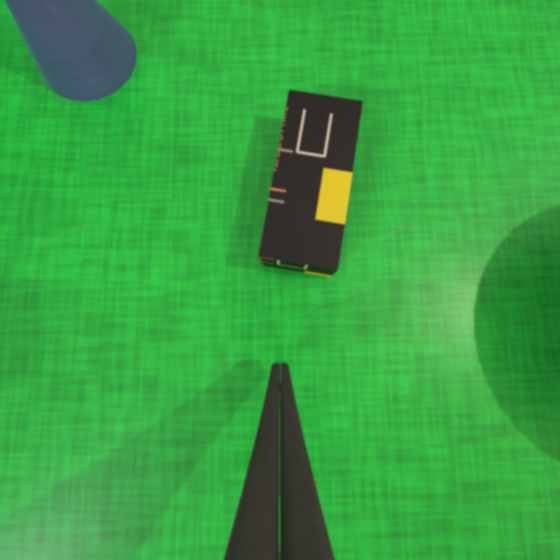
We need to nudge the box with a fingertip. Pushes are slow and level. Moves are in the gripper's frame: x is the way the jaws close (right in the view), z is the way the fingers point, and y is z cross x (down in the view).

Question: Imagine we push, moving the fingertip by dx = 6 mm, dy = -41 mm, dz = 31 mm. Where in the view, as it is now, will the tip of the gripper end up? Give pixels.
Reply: (294, 253)

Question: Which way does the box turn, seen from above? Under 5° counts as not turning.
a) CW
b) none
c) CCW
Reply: b
